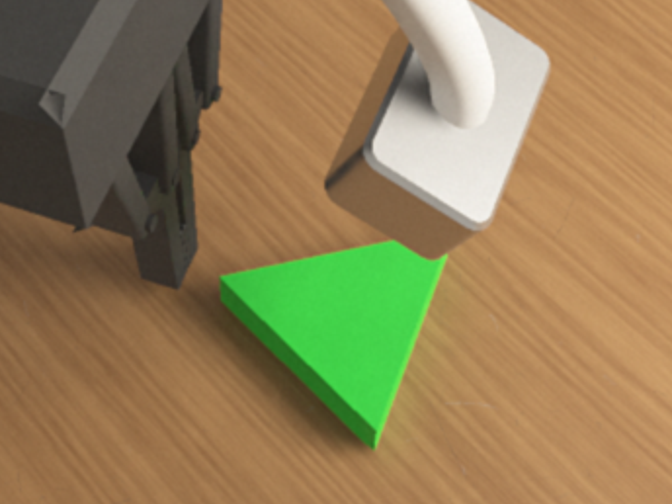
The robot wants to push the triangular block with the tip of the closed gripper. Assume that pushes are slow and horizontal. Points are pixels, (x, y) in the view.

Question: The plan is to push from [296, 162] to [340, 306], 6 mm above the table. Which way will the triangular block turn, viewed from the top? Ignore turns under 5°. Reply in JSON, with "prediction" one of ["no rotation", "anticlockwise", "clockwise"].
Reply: {"prediction": "no rotation"}
